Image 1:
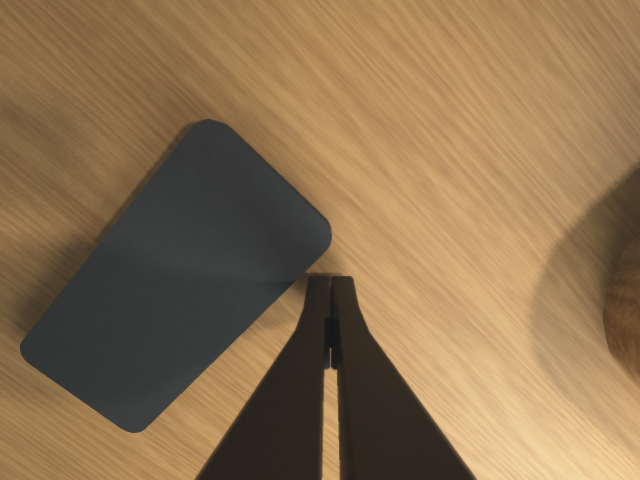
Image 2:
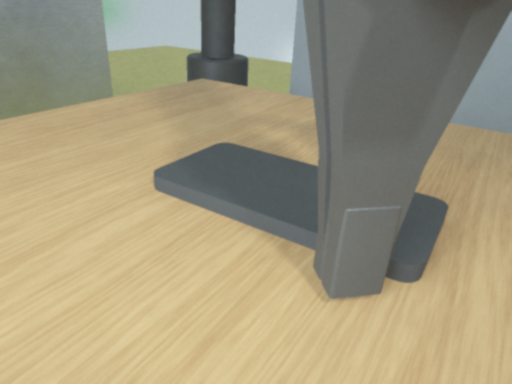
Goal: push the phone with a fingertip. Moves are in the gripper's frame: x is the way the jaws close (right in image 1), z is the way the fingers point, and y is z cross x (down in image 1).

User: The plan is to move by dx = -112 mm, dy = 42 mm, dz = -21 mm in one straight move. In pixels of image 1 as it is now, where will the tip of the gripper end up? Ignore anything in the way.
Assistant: [63, 405]

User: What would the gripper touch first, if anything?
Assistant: The phone

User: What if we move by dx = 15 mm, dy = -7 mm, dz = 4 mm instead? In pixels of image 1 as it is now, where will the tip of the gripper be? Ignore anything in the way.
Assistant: [364, 279]

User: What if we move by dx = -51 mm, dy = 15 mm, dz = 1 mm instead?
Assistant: [220, 324]

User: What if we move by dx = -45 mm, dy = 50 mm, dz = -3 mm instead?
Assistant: [234, 392]
